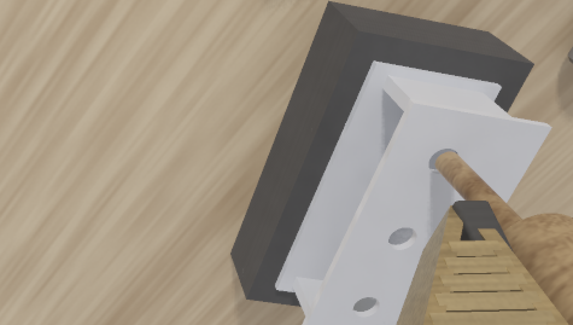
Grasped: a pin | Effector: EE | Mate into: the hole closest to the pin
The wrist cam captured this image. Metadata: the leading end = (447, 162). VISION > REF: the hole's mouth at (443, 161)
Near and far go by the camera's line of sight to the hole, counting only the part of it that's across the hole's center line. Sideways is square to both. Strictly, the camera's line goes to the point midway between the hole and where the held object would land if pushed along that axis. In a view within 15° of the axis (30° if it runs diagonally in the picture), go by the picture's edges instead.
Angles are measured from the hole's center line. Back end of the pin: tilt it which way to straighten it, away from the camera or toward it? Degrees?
Away from the camera, 2°

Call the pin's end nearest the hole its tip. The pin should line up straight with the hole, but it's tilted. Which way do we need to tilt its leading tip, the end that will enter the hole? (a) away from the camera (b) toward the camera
b

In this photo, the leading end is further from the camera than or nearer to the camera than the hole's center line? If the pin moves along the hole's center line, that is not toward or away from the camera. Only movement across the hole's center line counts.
nearer

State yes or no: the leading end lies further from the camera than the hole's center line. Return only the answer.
no
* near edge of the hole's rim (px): (435, 152)
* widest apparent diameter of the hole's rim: 32 px
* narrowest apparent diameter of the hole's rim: 23 px
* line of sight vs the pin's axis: 40°
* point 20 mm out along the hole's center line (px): (496, 220)
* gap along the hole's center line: 1.7 mm
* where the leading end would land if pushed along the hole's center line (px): (443, 157)
